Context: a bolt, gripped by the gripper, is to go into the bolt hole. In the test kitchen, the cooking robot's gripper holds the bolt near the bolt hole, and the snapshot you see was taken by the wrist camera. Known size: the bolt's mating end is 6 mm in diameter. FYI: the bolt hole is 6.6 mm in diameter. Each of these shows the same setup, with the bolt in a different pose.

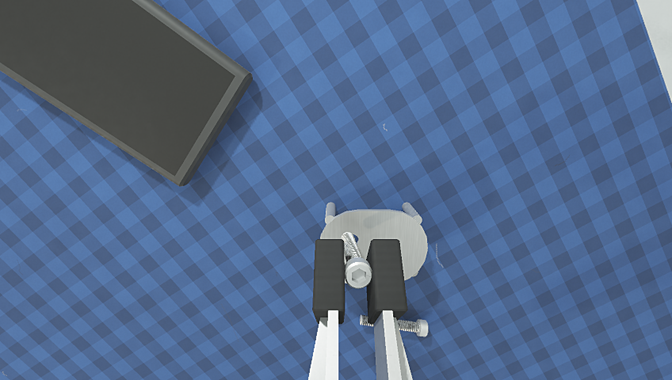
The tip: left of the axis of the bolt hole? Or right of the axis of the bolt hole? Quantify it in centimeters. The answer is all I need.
Left, 0.19 cm
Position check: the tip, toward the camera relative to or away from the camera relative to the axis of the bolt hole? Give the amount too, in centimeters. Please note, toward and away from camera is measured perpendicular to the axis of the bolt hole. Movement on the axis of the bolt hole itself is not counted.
Toward, 0.42 cm
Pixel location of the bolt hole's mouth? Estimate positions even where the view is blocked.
(352, 240)
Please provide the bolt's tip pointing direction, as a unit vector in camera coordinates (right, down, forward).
[-0.06, -0.16, 0.98]
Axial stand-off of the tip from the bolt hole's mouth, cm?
0.59 cm

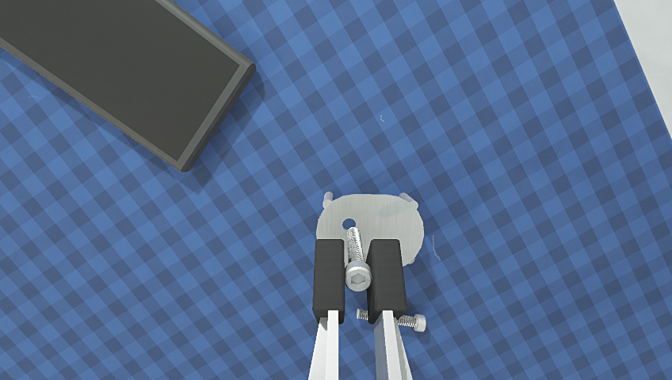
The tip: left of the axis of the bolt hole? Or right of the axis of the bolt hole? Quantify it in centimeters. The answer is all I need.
Right, 0.14 cm
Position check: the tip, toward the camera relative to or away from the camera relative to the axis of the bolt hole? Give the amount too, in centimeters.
Away, 0.13 cm
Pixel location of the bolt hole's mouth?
(349, 225)
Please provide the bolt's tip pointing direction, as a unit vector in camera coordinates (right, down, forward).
[0.02, -0.26, 0.97]
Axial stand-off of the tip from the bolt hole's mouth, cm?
0.91 cm

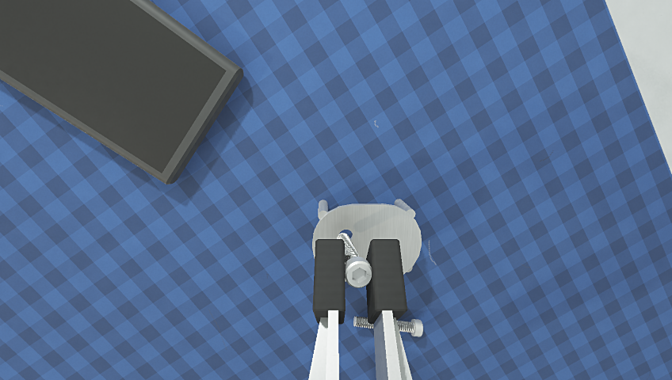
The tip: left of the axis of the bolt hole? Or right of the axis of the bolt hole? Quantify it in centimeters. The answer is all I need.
Left, 0.17 cm
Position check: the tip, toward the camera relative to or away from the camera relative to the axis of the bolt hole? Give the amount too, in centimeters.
Toward, 0.07 cm
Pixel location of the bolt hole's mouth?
(345, 236)
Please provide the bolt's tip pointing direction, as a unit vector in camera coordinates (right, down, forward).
[-0.12, -0.15, 0.98]
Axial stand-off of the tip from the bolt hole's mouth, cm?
0.47 cm

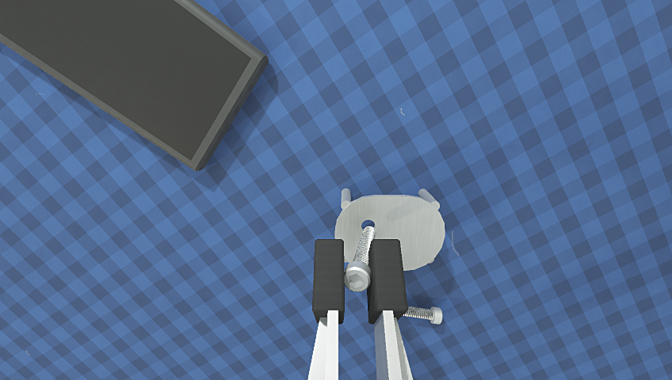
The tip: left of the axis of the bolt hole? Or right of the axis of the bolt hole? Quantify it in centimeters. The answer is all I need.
Right, 0.01 cm
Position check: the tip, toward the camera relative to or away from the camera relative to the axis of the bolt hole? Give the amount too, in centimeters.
0.00 cm
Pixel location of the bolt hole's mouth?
(368, 226)
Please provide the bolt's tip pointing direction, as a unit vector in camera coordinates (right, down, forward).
[0.22, -0.28, 0.94]
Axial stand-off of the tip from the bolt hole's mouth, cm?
0.68 cm
